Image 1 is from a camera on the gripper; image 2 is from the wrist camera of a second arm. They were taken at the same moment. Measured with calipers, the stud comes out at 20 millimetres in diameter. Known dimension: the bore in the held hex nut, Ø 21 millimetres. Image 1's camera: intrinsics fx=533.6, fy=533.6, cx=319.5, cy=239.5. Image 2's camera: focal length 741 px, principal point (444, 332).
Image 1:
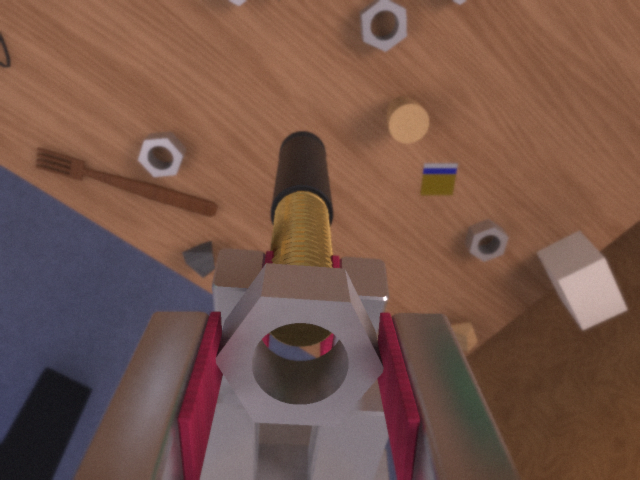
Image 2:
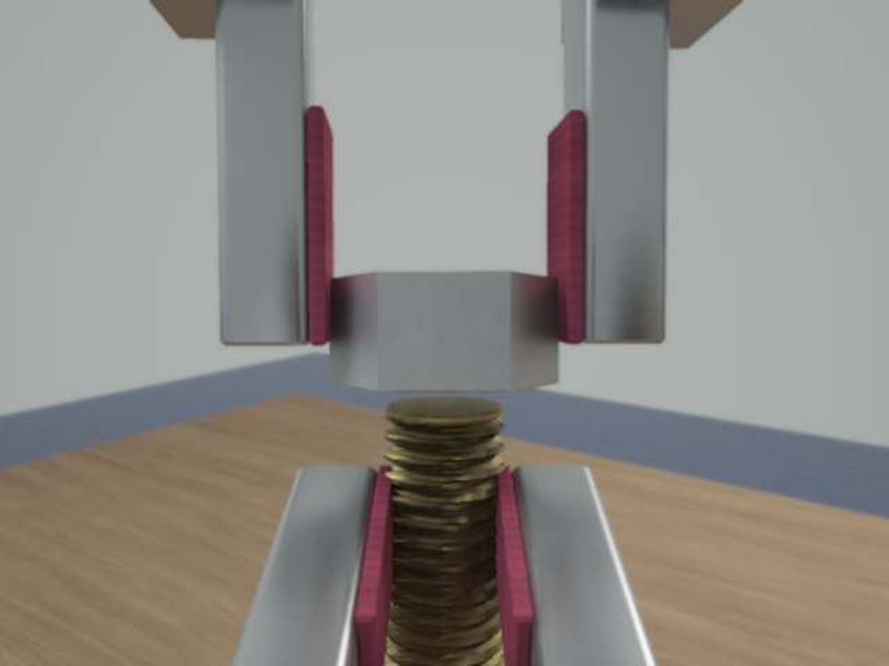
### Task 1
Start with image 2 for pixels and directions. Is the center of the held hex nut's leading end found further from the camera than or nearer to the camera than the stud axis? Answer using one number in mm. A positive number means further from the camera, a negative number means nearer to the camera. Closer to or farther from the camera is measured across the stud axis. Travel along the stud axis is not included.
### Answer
0.0
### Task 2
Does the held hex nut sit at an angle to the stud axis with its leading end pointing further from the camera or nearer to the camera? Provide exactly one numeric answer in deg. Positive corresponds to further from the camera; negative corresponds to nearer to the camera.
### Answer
-3
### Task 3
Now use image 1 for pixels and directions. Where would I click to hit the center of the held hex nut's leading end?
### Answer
(300, 324)
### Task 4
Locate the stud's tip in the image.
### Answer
(300, 316)
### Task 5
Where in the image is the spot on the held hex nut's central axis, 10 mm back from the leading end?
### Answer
(300, 347)
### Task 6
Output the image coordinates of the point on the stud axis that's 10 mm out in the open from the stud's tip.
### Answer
(300, 340)
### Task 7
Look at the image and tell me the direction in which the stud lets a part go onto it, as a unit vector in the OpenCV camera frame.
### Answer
[-0.03, -0.42, 0.91]
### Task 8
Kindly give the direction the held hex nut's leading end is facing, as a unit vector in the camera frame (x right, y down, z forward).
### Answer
[-0.03, -0.37, 0.93]
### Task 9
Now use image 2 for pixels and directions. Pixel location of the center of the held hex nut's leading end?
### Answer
(444, 383)
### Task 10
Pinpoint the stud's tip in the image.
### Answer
(444, 404)
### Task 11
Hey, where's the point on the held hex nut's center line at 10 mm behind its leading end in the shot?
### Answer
(444, 321)
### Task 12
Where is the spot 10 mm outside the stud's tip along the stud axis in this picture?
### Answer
(444, 343)
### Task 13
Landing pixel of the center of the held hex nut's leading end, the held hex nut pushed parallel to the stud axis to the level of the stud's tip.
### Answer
(444, 404)
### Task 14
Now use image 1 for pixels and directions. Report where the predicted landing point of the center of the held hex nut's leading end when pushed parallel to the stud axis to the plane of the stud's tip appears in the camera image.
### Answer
(300, 317)
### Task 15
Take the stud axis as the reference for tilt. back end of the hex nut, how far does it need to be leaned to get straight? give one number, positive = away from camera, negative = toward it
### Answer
+3°
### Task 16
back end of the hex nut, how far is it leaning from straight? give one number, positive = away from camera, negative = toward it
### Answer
-3°
